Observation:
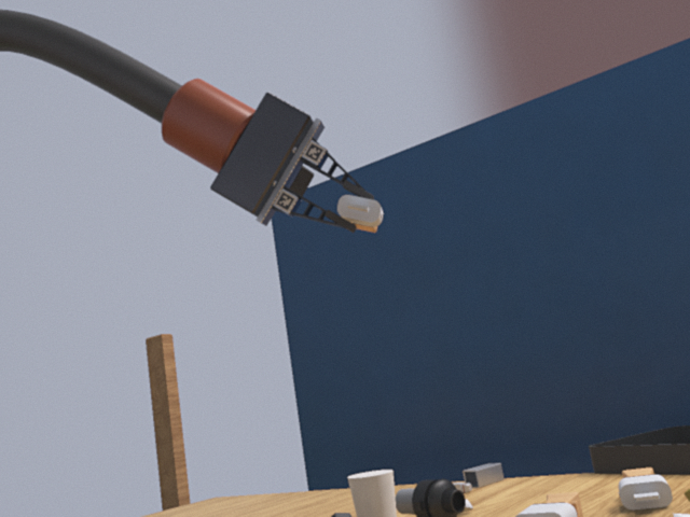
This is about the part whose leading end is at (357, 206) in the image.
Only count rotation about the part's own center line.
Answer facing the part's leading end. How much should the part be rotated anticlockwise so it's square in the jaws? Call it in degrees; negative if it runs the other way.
-18
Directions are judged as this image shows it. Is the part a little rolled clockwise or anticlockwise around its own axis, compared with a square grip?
Anticlockwise
